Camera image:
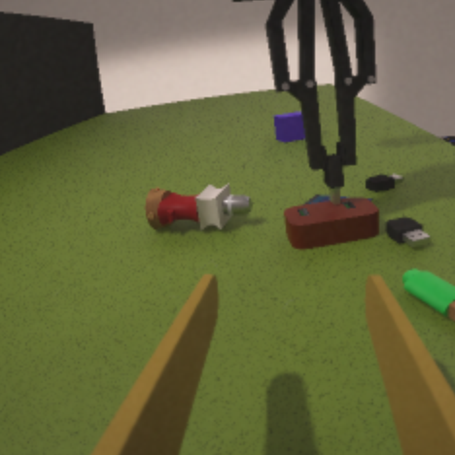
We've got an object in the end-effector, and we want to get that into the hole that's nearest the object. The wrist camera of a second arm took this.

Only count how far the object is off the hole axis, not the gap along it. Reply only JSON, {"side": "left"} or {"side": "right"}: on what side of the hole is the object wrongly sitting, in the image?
{"side": "left"}

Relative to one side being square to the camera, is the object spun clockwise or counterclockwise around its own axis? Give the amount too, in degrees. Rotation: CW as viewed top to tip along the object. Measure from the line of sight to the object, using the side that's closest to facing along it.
Unclear from this view: somewhere between 13° clockwise and 37° counterclockwise. I'd look again from closer, or from another side.

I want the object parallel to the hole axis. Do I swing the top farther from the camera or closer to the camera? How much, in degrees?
3° closer

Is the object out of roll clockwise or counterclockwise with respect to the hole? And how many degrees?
Can't tell exactly from this view: probably between 23° clockwise and 27° counterclockwise. I'd look again from closer, or from another side.

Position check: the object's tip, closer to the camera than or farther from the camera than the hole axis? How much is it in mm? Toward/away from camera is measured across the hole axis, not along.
Unclear from this view: somewhere between 0.0 mm and 16.0 mm farther. A closer look or another angle would help.

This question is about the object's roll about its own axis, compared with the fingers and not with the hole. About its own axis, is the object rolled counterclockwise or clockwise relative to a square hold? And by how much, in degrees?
Unclear from this view: probably between 39° clockwise and 11° counterclockwise. I'd look again from closer, or from another side.

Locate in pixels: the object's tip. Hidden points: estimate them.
(335, 202)

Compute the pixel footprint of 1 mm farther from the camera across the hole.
0.5

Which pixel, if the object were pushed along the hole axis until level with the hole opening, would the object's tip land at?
(335, 203)
